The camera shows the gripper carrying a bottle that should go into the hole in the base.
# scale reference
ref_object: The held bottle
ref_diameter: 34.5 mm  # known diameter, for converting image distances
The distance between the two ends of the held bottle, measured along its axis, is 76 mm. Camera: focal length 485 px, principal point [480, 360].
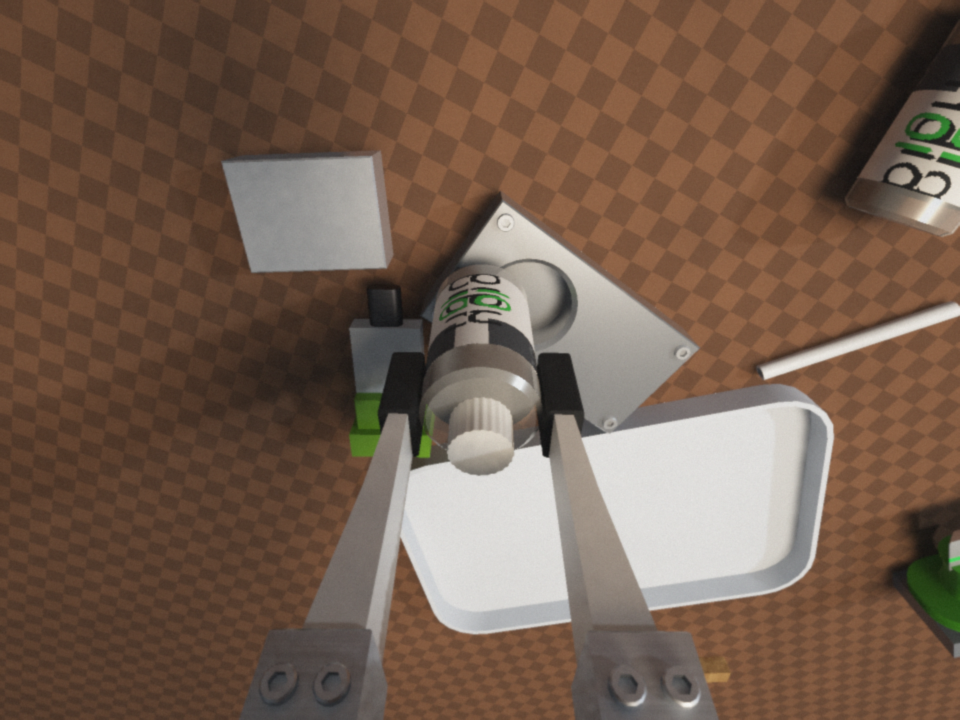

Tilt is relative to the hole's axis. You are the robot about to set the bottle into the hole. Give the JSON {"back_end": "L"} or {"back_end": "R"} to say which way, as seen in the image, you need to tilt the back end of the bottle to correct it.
{"back_end": "R"}

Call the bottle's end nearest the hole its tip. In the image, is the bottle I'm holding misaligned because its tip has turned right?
Yes

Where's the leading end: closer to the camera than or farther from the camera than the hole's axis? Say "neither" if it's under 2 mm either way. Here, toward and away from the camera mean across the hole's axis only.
closer

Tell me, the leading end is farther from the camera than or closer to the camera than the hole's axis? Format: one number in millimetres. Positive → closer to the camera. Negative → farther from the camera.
6.0

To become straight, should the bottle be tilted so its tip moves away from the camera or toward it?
It should be tilted so its tip moves away from the camera.

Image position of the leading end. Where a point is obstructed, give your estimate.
[481, 303]

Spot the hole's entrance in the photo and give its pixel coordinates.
[527, 308]

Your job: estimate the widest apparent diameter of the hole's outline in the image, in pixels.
91

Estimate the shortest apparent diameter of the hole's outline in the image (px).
83

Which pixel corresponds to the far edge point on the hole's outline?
[531, 347]

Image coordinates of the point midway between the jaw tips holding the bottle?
[481, 374]

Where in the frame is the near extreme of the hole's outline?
[522, 264]

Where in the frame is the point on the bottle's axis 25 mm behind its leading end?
[481, 340]

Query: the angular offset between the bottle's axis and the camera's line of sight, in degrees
30

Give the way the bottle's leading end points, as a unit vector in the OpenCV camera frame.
[0.01, -0.60, 0.80]

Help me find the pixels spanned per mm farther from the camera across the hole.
2.4

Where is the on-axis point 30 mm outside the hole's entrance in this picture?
[535, 342]

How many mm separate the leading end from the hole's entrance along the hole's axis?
3.7 mm

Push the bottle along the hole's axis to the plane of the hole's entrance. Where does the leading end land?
[481, 299]

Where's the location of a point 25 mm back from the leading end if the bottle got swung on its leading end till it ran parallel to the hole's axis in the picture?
[482, 331]
